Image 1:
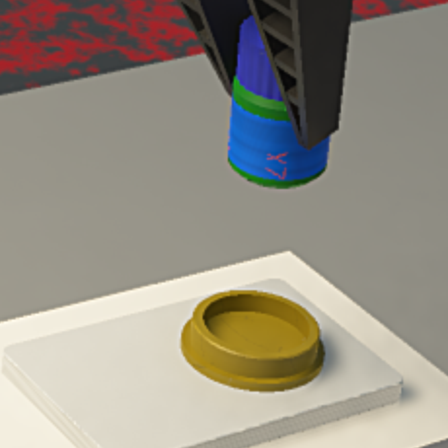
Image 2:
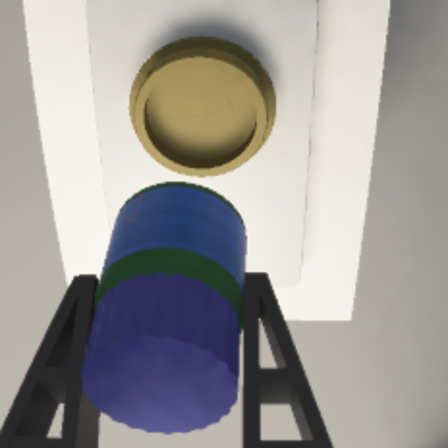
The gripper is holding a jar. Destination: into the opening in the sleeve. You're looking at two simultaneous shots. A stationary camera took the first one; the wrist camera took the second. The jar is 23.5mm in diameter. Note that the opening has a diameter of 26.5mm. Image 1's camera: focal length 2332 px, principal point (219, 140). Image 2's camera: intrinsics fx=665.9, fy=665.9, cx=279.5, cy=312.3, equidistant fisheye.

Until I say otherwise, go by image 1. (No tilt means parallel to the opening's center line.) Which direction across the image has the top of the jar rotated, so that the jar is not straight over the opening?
Left
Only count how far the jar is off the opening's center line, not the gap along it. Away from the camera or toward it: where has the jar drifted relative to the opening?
Toward it
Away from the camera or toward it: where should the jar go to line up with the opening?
Away from it
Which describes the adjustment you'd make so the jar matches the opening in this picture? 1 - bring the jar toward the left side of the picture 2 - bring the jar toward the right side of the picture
2
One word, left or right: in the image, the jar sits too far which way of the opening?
left
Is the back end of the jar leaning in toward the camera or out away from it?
toward
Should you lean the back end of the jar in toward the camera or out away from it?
away
